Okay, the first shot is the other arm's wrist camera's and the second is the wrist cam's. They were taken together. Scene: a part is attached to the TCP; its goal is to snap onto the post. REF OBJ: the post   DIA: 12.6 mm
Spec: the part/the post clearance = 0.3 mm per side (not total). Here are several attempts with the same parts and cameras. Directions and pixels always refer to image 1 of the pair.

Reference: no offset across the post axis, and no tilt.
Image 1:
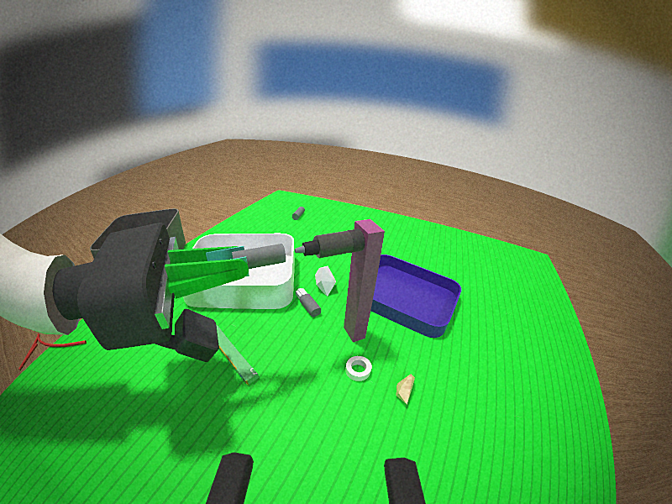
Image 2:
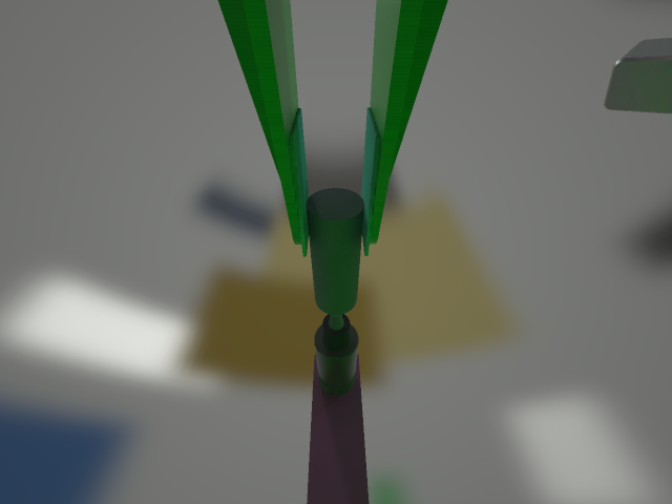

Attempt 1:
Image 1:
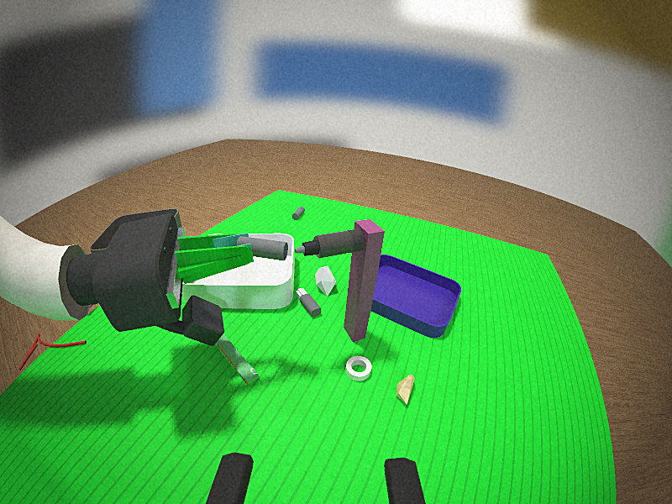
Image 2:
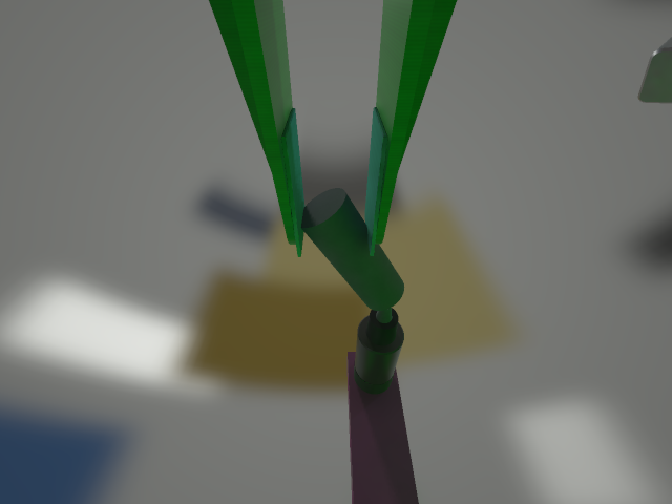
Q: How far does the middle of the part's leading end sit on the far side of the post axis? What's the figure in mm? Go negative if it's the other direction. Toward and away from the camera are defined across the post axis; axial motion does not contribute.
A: 1.5
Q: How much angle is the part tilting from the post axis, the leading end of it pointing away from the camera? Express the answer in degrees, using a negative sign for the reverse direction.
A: -26
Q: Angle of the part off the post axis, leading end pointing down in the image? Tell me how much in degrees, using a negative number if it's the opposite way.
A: 17
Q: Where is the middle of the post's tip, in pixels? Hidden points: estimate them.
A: (295,250)

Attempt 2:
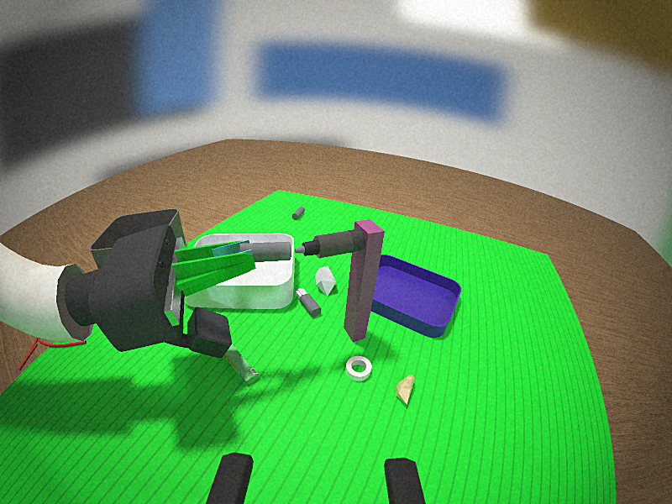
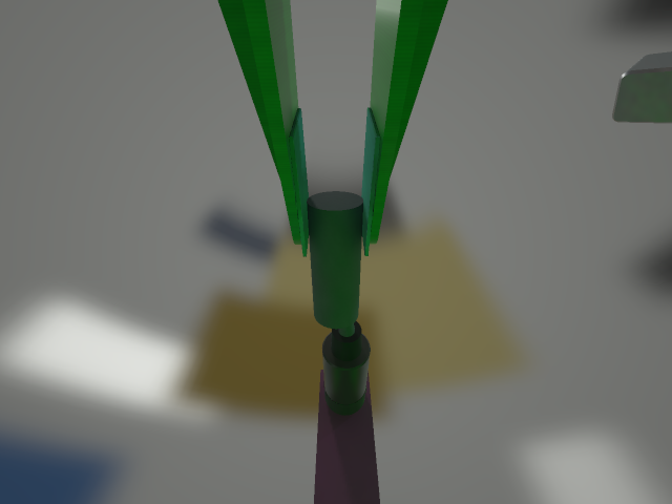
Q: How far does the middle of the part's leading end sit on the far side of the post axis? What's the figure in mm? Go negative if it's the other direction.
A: 4.1
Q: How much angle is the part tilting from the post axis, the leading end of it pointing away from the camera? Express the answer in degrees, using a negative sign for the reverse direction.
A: 4
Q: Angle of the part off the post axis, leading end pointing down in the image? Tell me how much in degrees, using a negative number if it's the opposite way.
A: 7
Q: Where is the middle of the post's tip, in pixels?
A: (295,250)

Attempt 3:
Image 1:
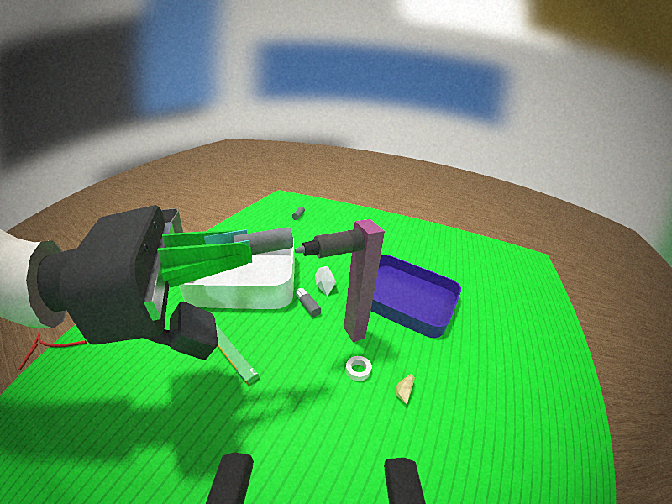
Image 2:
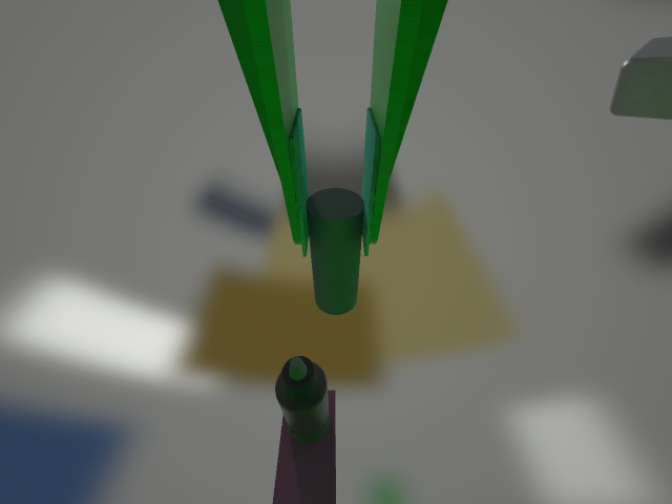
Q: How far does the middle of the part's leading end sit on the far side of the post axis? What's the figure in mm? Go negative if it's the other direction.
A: -22.5
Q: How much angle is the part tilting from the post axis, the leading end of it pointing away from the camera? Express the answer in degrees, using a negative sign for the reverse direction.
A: 0
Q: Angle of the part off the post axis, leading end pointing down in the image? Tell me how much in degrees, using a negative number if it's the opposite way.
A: 0
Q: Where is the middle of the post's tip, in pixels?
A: (295,250)
